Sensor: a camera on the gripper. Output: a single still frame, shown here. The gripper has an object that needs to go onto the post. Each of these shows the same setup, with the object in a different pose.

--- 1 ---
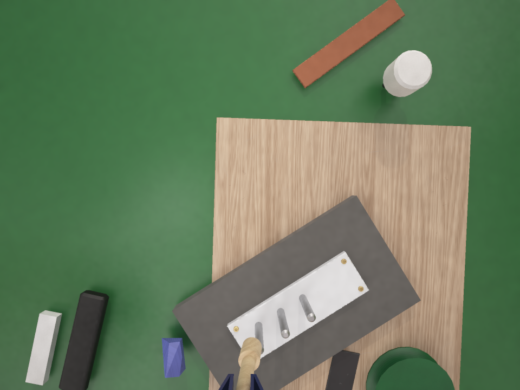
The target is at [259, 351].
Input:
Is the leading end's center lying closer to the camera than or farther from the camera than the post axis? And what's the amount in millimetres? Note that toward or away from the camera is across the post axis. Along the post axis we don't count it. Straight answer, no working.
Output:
closer, 4.0 mm
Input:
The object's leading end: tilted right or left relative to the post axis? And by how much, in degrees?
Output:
right, 5°
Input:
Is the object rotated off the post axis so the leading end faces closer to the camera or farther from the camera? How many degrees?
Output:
farther, 2°

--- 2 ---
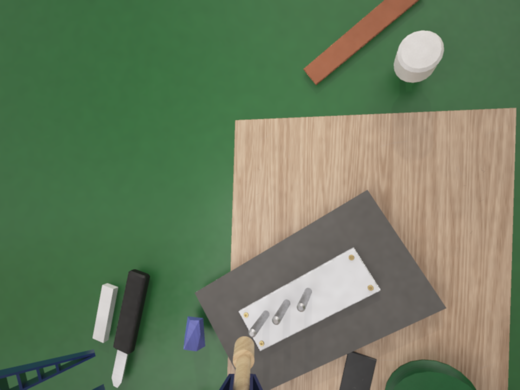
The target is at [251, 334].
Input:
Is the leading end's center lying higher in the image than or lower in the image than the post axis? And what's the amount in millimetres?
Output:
lower, 1.8 mm
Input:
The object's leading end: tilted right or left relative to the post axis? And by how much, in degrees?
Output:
left, 18°
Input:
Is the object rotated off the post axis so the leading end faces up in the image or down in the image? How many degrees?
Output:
0°

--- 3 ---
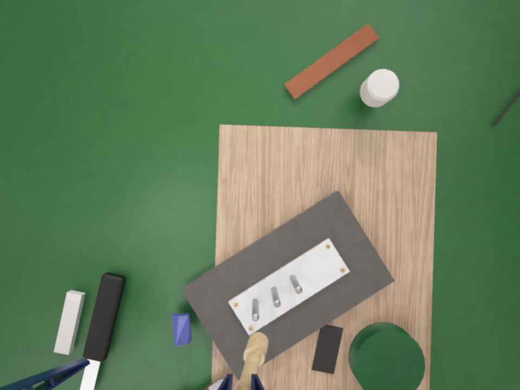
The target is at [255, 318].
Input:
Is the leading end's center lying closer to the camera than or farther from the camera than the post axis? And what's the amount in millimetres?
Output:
closer, 1.8 mm
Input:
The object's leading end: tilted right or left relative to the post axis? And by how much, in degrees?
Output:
right, 11°
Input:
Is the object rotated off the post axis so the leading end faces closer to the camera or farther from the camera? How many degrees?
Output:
closer, 4°

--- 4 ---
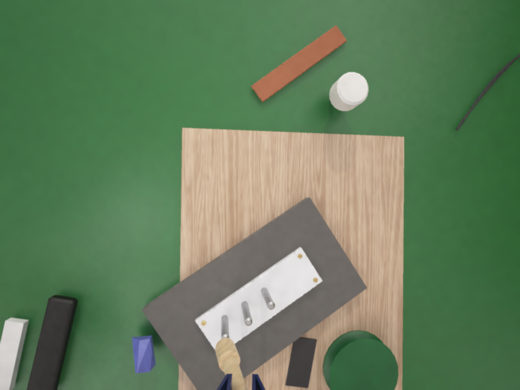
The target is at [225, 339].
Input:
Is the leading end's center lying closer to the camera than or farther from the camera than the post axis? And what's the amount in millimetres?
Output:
closer, 5.9 mm
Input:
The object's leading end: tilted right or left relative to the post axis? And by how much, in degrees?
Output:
left, 8°
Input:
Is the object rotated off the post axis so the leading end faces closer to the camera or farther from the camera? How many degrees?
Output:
0°

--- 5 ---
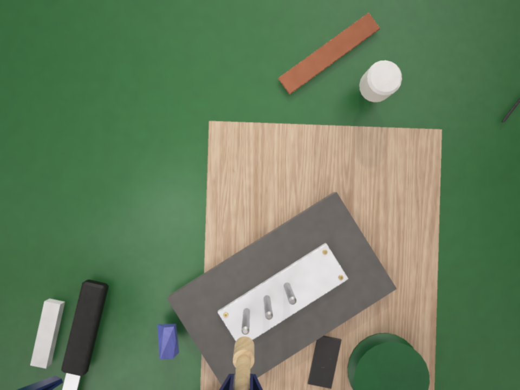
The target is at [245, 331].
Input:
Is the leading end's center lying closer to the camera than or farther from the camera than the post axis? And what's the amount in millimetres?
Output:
0.0 mm
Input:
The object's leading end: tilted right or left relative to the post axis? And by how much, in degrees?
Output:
0°
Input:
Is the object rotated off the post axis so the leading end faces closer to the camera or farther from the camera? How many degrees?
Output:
0°

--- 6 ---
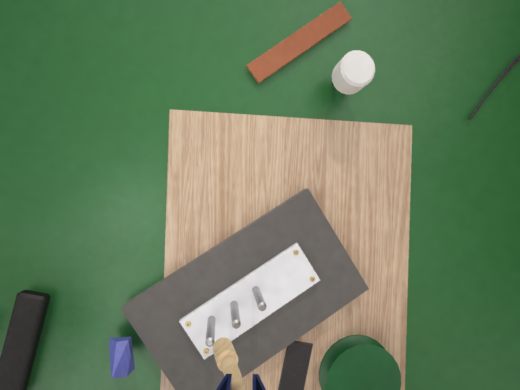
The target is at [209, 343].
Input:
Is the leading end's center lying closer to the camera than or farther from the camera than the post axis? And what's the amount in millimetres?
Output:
farther, 2.4 mm
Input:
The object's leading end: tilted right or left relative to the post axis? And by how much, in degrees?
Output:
left, 10°

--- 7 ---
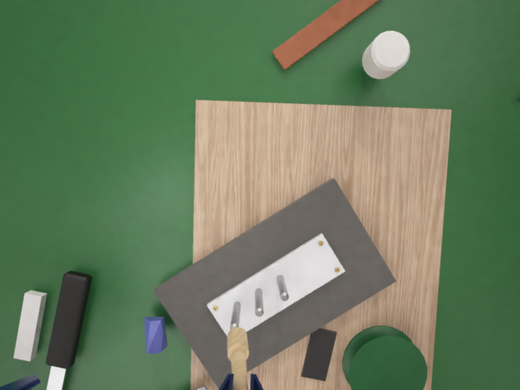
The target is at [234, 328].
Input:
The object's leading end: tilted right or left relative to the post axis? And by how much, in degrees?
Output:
left, 6°
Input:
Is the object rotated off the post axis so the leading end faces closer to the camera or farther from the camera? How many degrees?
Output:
closer, 4°

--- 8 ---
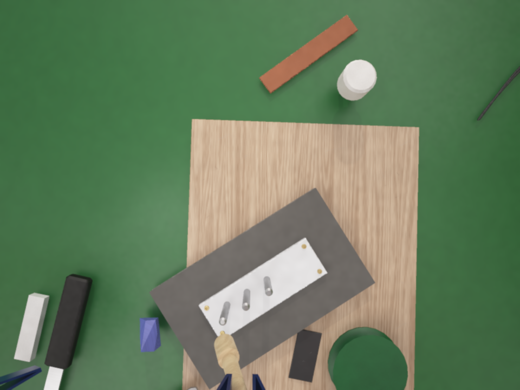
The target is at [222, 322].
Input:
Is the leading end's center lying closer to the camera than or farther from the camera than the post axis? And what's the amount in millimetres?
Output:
farther, 1.8 mm
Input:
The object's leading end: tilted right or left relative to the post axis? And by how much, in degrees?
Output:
left, 15°
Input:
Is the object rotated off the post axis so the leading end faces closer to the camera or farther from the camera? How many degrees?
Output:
closer, 1°
